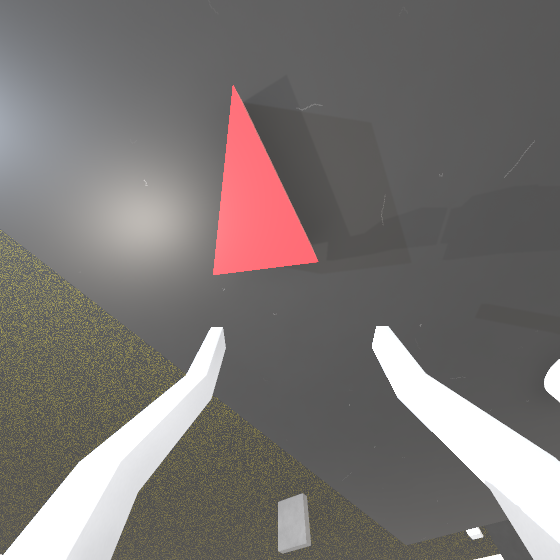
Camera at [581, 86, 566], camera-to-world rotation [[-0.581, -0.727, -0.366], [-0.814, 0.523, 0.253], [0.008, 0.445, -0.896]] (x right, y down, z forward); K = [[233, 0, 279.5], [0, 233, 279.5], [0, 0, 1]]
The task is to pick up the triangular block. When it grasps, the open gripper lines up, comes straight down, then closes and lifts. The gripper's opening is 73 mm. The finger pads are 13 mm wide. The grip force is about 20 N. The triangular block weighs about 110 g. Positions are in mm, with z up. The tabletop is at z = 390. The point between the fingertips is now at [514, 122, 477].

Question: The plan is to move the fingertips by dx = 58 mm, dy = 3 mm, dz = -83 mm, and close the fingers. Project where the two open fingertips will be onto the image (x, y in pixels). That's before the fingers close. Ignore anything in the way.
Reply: [190, 210] and [292, 210]

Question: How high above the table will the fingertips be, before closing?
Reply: 4 mm

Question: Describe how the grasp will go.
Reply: A finger hits the triangular block on the way in.

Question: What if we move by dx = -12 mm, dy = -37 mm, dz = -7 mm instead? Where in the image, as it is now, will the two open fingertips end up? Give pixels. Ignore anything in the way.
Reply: [299, 308] and [447, 307]

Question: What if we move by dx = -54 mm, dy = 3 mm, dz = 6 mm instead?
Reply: [283, 409] and [414, 408]

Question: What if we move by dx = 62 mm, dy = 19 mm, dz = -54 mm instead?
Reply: [152, 230] and [270, 229]

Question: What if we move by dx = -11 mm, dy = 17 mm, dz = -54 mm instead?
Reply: [233, 308] and [332, 307]
